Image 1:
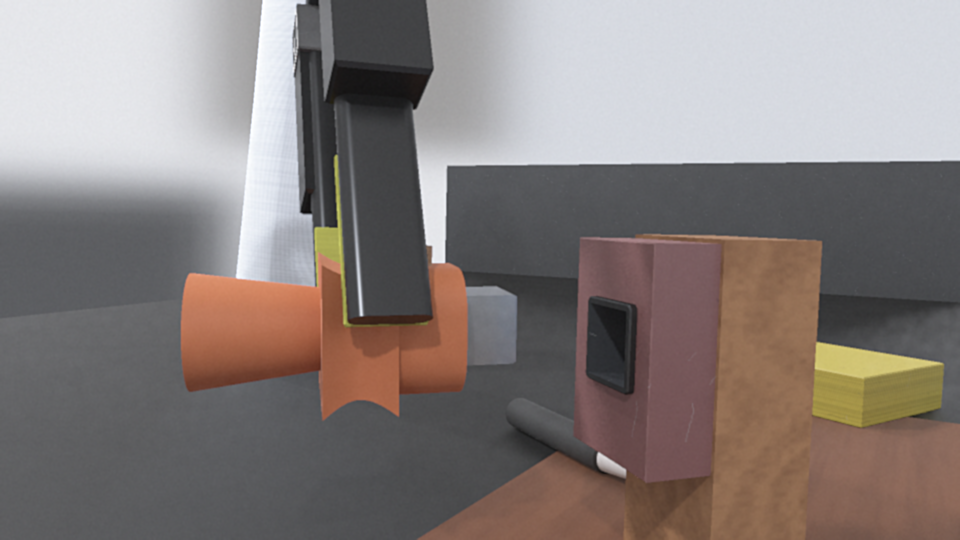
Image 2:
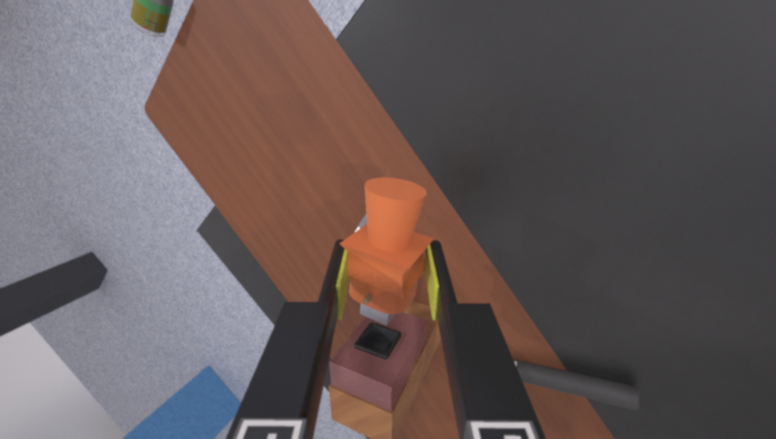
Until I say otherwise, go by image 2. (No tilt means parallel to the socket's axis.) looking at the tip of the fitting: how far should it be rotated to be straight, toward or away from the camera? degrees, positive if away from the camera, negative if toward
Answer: -1.8°
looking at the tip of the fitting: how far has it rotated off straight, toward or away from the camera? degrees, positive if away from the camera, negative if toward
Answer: +1.8°
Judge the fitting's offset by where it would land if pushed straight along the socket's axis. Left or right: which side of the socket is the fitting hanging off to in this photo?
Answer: right
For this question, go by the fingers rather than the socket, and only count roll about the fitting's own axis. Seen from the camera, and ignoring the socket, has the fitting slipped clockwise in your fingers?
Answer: Yes
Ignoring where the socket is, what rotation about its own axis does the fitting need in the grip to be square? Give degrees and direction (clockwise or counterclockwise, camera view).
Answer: 26.4° counterclockwise
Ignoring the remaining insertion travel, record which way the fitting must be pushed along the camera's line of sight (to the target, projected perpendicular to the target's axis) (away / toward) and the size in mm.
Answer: Away, 6.7 mm
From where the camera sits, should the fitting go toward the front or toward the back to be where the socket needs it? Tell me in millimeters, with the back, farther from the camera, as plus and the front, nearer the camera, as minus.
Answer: +6.7 mm
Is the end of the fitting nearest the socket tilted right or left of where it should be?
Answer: left
